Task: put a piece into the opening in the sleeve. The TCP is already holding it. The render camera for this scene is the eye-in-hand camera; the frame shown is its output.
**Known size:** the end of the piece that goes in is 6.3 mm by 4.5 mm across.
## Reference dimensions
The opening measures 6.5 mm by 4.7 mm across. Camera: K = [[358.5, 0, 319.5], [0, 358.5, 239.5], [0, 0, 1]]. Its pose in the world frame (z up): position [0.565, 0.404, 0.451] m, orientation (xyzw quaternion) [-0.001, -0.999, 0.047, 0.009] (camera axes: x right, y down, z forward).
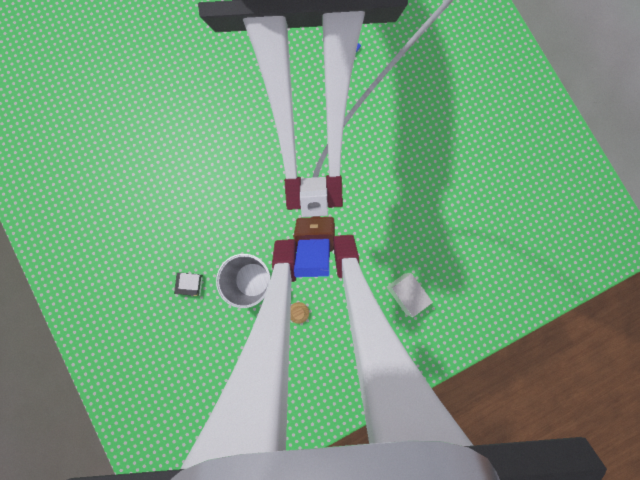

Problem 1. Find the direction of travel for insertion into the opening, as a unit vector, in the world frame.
[0.00, -0.59, -0.80]
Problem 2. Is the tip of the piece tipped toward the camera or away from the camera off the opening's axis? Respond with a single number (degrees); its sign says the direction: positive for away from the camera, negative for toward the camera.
-1
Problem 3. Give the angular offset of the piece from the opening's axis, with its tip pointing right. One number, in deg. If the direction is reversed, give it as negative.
3
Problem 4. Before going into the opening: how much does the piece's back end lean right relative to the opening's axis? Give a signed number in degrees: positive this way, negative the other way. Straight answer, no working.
-3
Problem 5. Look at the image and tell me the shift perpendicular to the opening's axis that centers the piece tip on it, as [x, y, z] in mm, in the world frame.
[0.8, 1.2, -0.9]
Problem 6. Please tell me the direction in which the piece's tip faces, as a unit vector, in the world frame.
[-0.05, -0.60, -0.80]
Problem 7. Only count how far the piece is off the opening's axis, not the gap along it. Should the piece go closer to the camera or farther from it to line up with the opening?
Farther
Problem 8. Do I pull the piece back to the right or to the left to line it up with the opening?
left
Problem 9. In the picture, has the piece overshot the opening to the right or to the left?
It has overshot to the right.
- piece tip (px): x=316, y=220
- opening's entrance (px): x=314, y=206
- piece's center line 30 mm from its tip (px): x=312, y=259
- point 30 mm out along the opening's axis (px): x=314, y=238
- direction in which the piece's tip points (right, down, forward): [0.03, -0.53, 0.85]
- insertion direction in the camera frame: [-0.02, -0.52, 0.86]
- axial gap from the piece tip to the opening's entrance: 16.7 mm
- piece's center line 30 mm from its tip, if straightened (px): x=316, y=258
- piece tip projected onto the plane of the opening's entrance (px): x=315, y=203
